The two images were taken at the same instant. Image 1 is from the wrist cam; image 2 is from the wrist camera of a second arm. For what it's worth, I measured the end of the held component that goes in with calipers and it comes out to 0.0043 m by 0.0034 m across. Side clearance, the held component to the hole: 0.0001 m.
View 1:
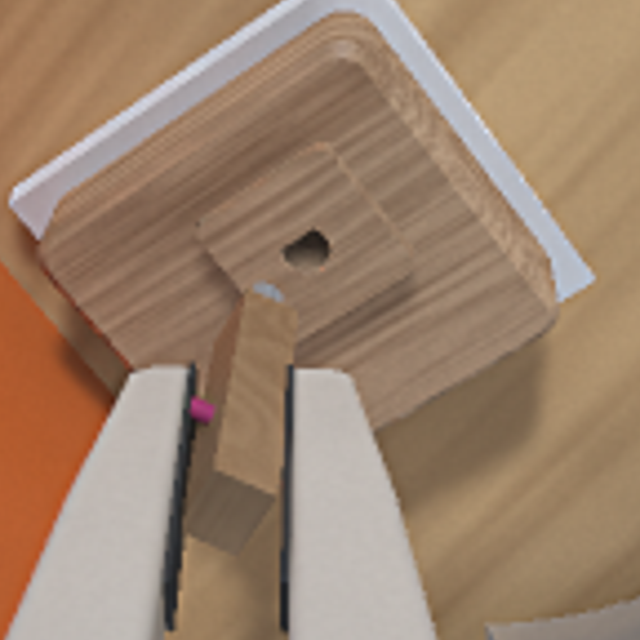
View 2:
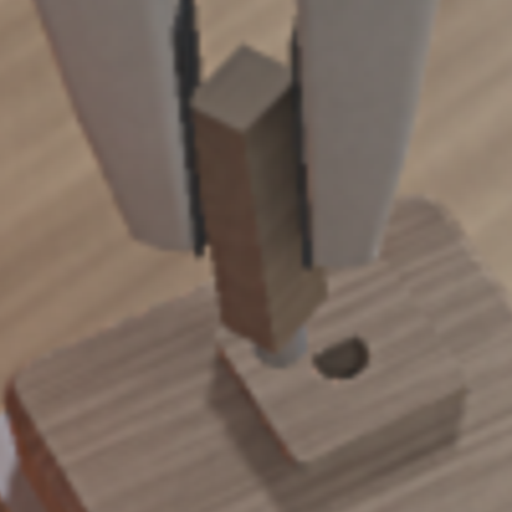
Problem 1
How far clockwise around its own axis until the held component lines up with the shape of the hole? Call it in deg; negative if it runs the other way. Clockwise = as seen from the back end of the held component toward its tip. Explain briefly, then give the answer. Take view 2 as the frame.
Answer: Across its tip, its midline runs from (263, 338) to (297, 356)
Matched to the hole, that would run from (270, 332) to (290, 362)
So it's rolled about 26° counterclockwise
=> 26
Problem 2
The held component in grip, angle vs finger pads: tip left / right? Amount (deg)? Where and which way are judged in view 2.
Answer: 3 degrees right
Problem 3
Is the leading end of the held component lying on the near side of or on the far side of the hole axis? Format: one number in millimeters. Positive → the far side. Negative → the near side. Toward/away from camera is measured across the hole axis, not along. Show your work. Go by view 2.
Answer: View 2: tip at (280, 347), hole at (341, 356)
View 1: tip at (260, 301), hole at (306, 250)
Let g be the gap along the axis, d the offset away from view 2's camera, and s the offset to the right in view 2
s ≈ -4.6 mm
In view 2 it looks 1.4 mm out along the axis: 0.58 g + 0.81 d + 0.01 s = 1.4
In view 1 it looks 5.2 mm out along the axis: 0.47 g - 0.83 d - 0.32 s = 5.2
Solving: g = 4.9 mm, d = -1.7 mm
=> -1.7
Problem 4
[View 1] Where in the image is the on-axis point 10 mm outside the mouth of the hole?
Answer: (300, 302)
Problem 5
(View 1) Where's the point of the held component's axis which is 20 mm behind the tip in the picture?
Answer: (240, 421)
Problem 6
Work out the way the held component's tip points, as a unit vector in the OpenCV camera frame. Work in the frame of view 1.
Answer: [0.05, -0.32, 0.95]
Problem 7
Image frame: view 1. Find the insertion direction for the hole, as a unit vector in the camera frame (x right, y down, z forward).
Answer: [0.05, -0.32, 0.95]
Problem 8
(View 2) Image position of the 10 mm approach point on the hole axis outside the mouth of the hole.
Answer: (332, 284)
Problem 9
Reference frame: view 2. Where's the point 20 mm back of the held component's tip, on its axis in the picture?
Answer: (258, 193)
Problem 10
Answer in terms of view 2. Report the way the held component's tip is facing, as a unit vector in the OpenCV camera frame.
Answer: [-0.11, 0.63, 0.77]
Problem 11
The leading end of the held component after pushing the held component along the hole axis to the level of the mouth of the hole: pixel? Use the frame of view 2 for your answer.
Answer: (285, 382)
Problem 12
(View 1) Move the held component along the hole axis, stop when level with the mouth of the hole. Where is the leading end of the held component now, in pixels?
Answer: (264, 276)
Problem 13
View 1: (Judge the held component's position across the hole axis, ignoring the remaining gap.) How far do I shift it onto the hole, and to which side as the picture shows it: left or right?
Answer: 3.6 mm to the right
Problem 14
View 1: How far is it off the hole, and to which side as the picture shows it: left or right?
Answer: 3.6 mm to the left
